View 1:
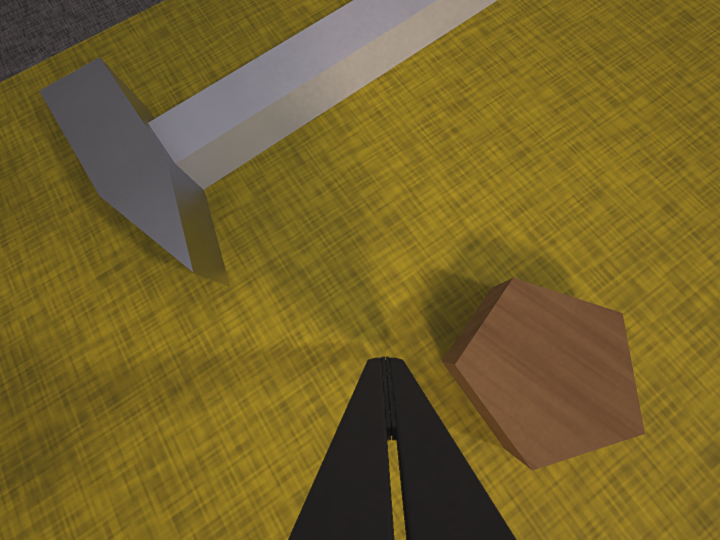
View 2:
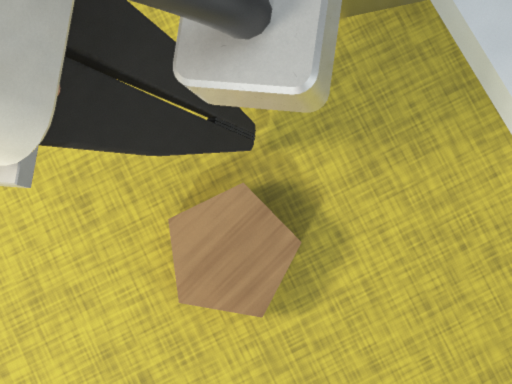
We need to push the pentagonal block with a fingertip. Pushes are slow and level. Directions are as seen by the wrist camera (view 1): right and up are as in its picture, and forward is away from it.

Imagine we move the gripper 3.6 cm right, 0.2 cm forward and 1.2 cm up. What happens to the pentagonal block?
It slides, and turns clockwise by about 15° (seen from above).

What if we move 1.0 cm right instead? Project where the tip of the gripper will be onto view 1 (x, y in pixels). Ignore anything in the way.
(411, 362)
